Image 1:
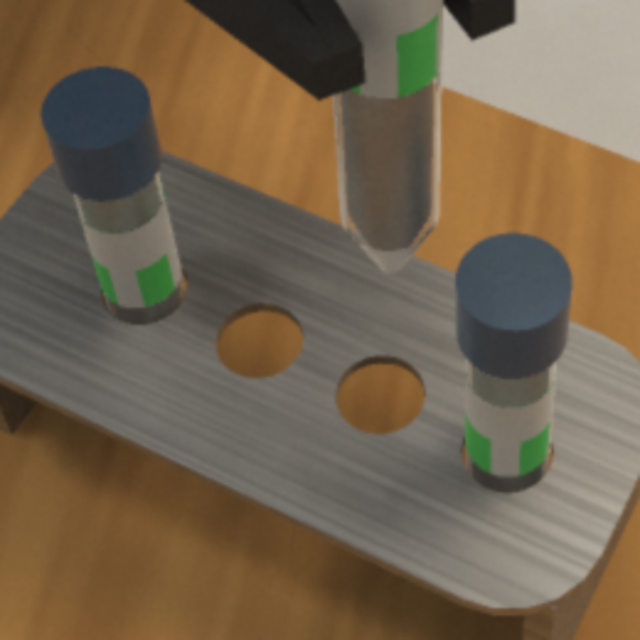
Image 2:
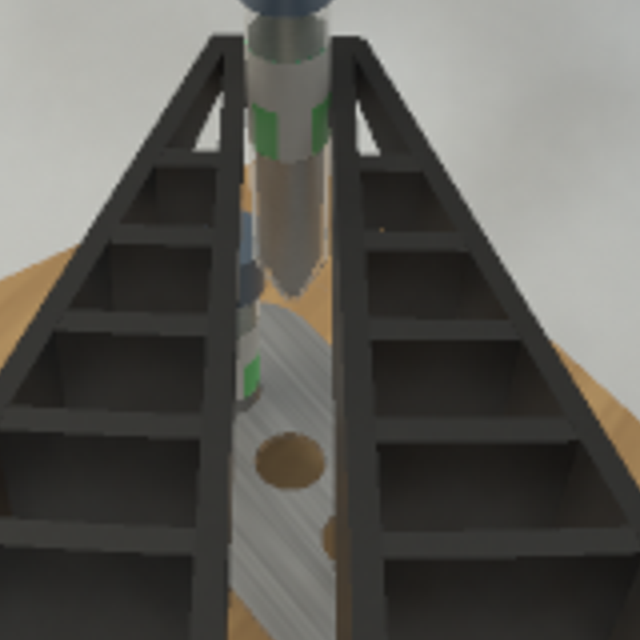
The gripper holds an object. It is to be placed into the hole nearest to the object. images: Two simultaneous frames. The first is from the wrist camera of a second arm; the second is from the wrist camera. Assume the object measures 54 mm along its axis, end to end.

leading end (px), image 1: [391, 263]
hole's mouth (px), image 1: [380, 394]
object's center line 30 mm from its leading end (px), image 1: [385, 24]
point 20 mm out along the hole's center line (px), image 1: [371, 284]
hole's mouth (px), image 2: [290, 461]
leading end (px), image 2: [291, 295]
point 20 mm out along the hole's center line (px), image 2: [293, 367]
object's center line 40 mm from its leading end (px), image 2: [287, 33]
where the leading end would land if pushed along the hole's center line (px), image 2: [287, 435]
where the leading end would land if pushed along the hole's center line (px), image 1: [401, 424]
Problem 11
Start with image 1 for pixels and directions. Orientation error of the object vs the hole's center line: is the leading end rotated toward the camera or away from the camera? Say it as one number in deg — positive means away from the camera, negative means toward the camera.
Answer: -1.2
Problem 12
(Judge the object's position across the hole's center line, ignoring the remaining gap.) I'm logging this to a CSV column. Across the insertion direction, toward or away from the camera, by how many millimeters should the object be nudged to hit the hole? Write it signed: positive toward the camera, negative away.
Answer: -3.7
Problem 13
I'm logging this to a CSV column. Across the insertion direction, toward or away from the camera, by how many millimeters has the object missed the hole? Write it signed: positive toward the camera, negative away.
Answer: 3.7
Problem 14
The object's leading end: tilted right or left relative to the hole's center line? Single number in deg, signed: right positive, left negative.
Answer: -1.3
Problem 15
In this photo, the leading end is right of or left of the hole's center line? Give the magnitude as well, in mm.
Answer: right, 1.8 mm
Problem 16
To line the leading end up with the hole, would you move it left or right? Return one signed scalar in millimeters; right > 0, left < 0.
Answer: -1.8
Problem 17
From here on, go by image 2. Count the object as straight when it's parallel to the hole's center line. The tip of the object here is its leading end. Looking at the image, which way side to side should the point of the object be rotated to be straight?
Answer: Left
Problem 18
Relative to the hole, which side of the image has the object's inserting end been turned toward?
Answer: Right
